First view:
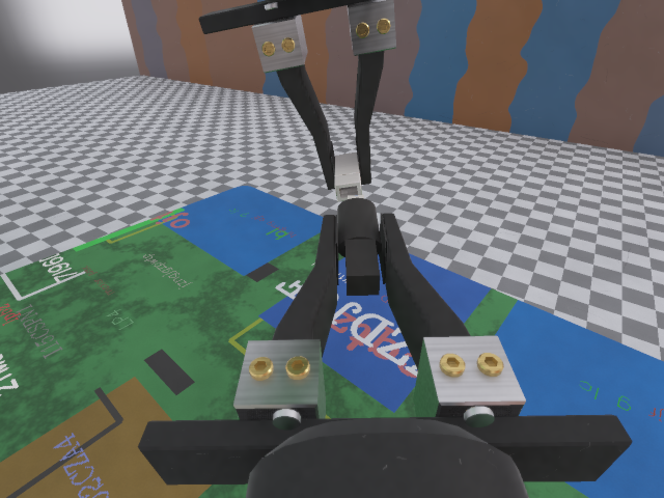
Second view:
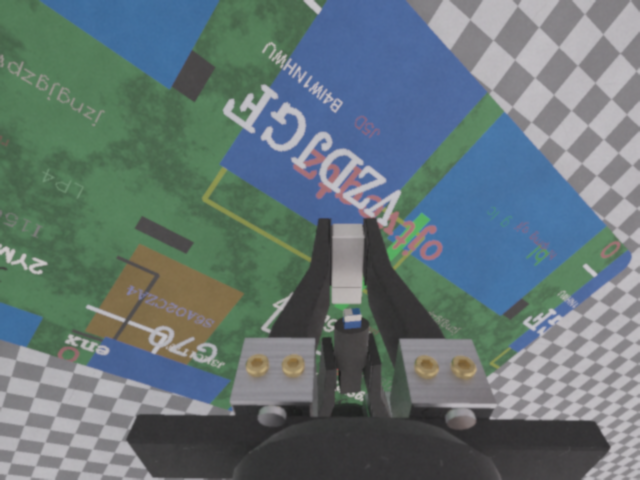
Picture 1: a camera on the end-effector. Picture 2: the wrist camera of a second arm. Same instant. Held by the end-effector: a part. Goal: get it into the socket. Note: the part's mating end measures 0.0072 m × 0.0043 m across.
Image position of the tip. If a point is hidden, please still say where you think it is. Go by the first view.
[355, 199]

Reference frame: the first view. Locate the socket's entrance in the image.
[348, 192]

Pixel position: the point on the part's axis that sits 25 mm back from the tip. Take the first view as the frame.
[358, 231]

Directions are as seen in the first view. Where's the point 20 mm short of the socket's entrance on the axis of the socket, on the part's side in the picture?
[350, 215]

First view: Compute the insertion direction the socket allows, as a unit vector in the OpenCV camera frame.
[0.01, -0.61, 0.79]

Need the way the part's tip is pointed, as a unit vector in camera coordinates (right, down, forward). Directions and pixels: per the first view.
[0.01, -0.61, 0.79]

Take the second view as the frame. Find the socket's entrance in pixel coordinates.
[346, 296]

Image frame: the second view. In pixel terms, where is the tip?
[352, 311]

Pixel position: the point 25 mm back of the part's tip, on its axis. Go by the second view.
[350, 348]

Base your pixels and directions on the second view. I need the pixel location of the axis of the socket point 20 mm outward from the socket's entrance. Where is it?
[345, 328]

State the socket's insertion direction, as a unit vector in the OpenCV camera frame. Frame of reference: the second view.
[-0.02, -0.82, -0.57]

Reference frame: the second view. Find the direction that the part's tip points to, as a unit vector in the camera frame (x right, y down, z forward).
[-0.02, -0.82, -0.57]

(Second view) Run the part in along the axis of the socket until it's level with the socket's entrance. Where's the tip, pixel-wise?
[352, 297]

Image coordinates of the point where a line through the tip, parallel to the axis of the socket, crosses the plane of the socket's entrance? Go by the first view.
[354, 189]

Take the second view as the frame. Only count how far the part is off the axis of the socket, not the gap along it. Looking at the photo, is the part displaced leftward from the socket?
No

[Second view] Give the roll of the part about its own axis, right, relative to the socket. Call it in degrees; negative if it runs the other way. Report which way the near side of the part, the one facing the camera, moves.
7

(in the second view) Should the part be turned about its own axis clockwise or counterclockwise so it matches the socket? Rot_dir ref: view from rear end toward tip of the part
Counterclockwise

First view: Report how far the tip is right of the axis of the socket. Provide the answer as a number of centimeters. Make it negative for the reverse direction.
0.3

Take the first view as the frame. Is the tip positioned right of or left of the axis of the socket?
Right

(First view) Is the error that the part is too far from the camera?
No

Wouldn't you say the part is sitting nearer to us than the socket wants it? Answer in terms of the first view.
Yes
